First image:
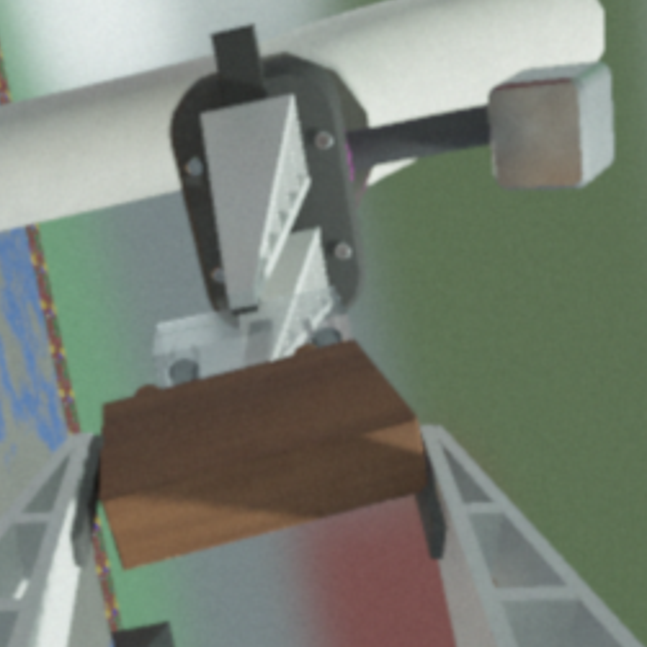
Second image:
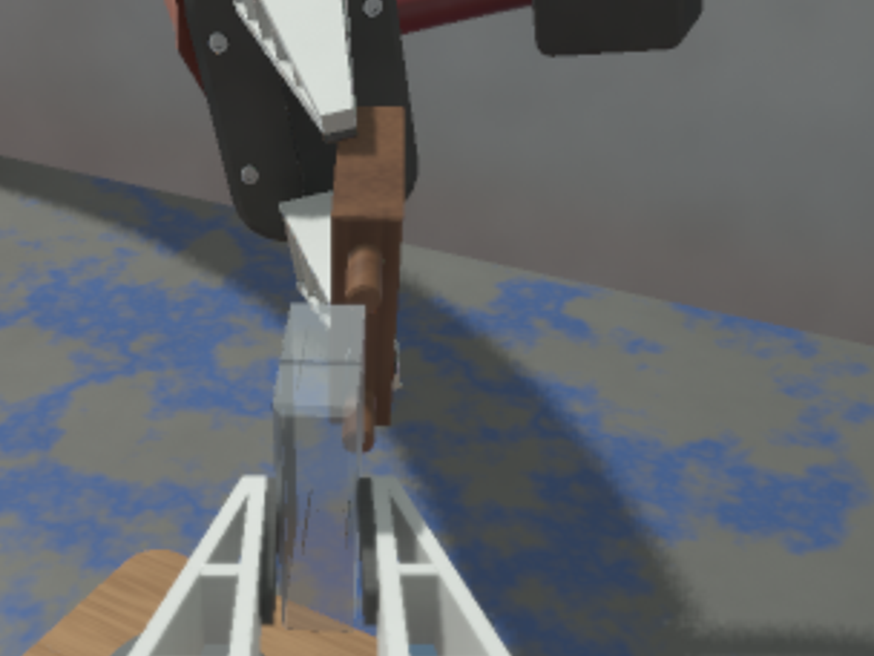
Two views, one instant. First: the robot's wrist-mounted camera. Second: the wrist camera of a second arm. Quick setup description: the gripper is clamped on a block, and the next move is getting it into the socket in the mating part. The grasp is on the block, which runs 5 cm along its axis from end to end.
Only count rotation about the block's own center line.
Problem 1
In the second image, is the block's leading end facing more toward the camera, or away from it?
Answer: Toward
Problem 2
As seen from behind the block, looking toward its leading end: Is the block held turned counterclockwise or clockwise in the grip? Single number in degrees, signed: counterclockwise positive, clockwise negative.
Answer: 11
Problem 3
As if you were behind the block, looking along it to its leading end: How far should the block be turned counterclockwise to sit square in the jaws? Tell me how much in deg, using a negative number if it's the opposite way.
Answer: -11
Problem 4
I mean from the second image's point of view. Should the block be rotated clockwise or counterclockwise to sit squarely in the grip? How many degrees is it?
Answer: Counterclockwise, 11°
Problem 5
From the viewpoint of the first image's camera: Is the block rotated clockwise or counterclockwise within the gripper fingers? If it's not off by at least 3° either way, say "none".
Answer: Counterclockwise
